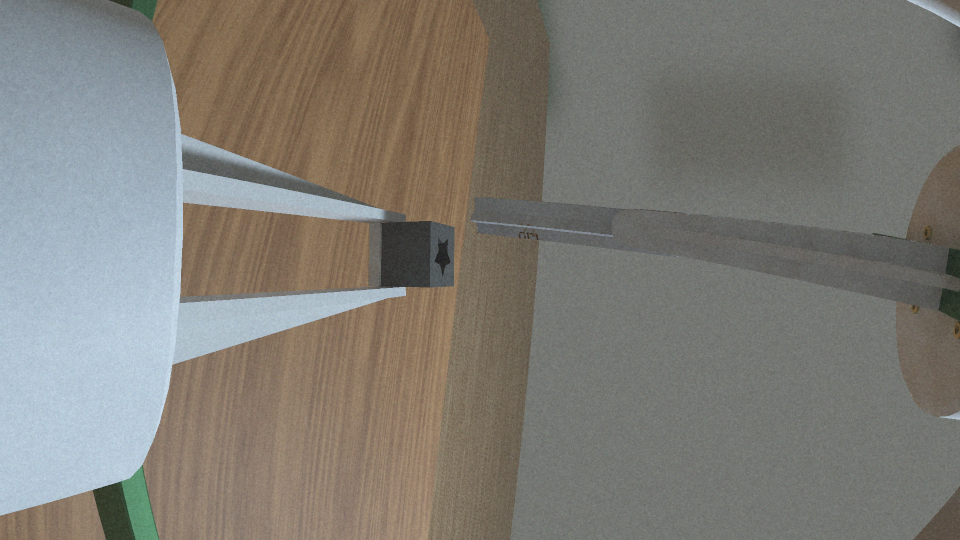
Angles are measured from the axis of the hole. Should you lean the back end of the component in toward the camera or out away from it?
away
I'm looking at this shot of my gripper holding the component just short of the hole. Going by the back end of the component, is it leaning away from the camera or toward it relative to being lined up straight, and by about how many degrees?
Toward the camera, 9.9°
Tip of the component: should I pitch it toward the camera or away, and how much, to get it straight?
Toward, 9.9°
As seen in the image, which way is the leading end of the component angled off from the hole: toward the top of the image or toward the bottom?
top
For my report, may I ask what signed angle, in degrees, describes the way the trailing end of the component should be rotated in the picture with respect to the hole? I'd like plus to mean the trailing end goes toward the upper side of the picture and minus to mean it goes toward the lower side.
+6.7°
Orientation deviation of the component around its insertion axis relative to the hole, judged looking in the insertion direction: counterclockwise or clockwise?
counterclockwise
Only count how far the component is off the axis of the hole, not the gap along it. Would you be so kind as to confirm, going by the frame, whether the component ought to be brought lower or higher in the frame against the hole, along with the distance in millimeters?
Lower, 14.3 mm
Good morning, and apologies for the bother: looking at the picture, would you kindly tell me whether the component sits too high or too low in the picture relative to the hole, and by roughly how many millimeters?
Too high, by 14.3 mm
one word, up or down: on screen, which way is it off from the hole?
up
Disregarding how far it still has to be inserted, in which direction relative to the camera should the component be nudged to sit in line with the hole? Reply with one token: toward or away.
toward
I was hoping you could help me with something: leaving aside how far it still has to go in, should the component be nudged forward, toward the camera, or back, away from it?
forward
